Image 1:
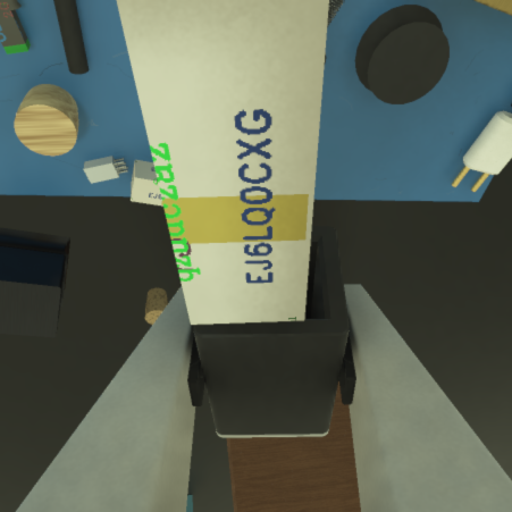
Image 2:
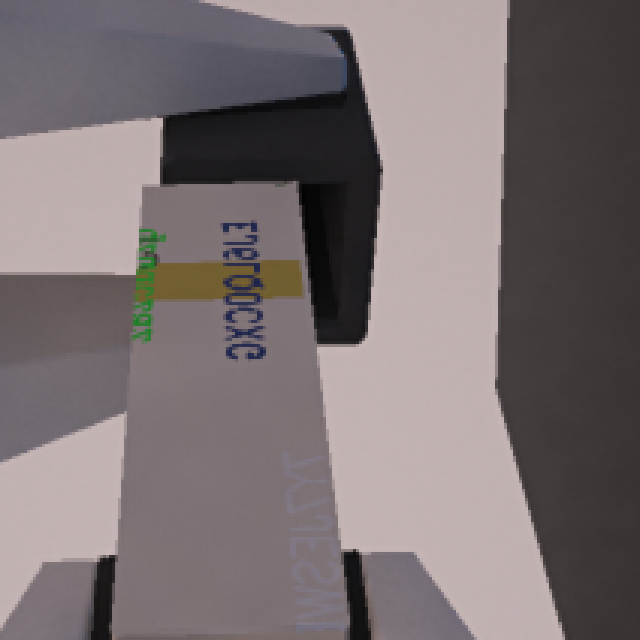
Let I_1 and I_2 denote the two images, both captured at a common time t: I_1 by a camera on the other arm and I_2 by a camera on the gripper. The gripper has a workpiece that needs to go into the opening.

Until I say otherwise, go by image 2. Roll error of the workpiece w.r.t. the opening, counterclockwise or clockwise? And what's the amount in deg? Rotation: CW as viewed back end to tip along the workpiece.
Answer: counterclockwise, 2°

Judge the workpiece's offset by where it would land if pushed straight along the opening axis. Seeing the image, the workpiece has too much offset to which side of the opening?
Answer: The left

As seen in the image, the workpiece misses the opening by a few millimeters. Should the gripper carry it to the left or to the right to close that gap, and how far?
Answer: To the right, 6 mm

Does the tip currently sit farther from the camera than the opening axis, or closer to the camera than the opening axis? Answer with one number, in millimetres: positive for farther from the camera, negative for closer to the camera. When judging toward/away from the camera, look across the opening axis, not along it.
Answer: -5

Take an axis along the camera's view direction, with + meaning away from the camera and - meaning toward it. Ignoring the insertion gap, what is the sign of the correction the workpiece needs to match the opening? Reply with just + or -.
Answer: +
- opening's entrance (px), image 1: (270, 275)
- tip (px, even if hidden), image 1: (247, 280)
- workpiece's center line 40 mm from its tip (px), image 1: (232, 67)
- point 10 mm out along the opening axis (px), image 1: (270, 239)
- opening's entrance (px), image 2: (268, 256)
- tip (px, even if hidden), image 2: (221, 251)
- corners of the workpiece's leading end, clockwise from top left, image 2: (146, 187), (293, 183), (291, 310), (154, 314)
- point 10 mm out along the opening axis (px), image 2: (271, 295)
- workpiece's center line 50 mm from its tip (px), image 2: (227, 494)
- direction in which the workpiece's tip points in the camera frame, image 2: [-0.01, -0.66, 0.75]
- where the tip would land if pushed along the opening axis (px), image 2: (220, 228)
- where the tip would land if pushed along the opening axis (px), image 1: (248, 301)

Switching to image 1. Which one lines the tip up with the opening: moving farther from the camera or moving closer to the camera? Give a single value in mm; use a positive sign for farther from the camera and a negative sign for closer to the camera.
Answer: 6
